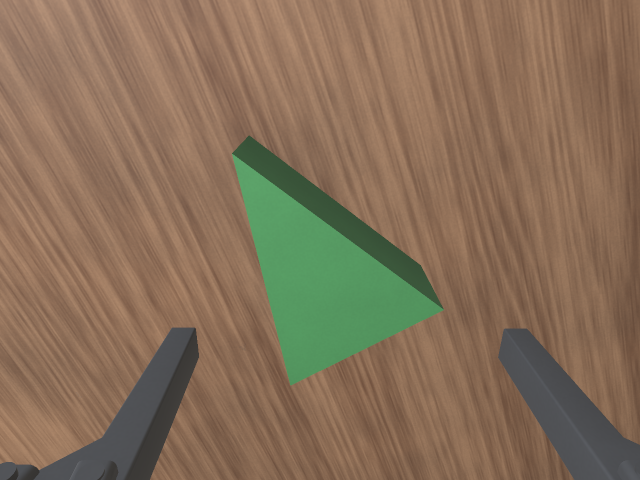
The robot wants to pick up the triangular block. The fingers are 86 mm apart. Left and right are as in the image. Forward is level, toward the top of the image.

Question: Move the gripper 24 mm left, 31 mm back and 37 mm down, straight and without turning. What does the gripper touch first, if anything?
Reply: Nothing

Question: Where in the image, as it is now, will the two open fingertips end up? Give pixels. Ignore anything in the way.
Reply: [169, 354] and [390, 354]

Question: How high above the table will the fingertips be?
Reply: 10 mm

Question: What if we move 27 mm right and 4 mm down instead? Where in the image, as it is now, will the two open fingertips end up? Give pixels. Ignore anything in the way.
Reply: [293, 333] and [585, 334]

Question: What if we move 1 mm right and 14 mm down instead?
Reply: [211, 316] and [485, 317]

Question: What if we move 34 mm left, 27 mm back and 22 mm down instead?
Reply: [125, 369] and [368, 369]

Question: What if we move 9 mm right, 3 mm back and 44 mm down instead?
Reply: [251, 281] and [476, 281]

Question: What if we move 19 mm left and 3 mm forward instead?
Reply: [127, 333] and [434, 334]

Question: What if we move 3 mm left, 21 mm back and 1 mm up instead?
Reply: [195, 401] and [481, 402]

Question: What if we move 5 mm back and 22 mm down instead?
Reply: [215, 316] and [472, 317]

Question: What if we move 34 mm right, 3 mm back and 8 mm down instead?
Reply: [319, 335] and [601, 336]
